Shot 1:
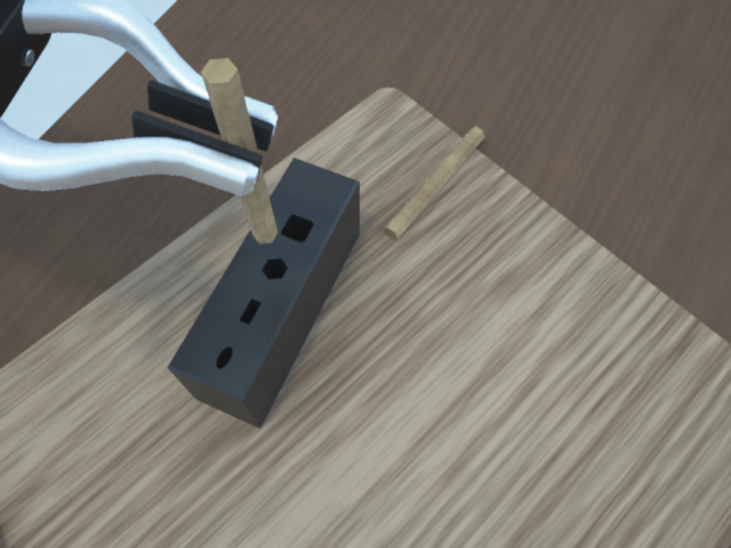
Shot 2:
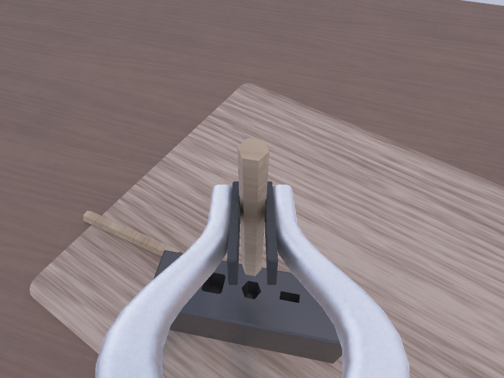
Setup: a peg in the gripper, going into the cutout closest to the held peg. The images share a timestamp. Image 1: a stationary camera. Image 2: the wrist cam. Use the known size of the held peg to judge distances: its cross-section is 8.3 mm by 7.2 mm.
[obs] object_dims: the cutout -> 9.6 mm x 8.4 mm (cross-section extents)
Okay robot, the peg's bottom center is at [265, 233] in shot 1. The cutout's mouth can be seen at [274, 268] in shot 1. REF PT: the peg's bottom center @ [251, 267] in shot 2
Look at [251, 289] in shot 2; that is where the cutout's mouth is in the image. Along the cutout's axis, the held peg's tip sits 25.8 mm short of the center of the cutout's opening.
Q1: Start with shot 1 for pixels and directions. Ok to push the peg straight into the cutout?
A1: Yes. It's lined up and straight, so push it straight in.
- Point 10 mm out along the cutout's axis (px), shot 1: [271, 255]
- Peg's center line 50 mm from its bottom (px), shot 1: [237, 136]
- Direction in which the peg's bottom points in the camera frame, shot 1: [0.00, 0.44, 0.90]
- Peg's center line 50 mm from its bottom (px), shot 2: [252, 200]
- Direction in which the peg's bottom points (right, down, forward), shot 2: [-0.01, 0.58, 0.81]
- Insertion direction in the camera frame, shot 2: [0.00, 0.58, 0.81]
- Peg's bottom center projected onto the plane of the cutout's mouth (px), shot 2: [251, 289]
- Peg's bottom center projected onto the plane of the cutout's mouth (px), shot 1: [275, 269]
